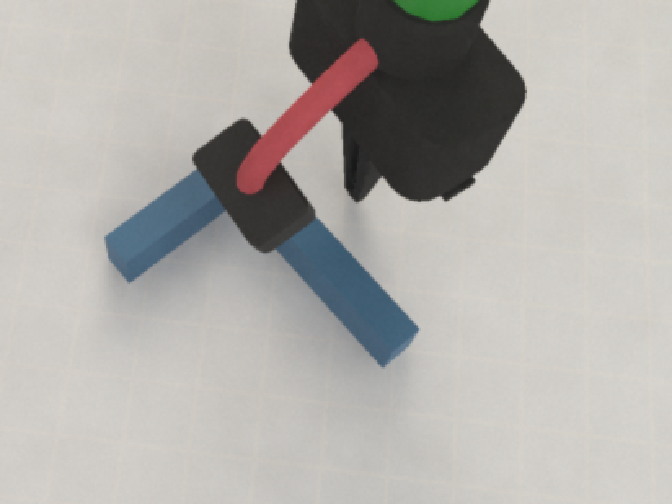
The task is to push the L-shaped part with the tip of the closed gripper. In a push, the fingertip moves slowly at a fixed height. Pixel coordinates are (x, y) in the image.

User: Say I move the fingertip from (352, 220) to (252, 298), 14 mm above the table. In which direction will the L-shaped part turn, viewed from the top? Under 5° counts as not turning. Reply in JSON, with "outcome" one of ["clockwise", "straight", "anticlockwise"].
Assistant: {"outcome": "clockwise"}
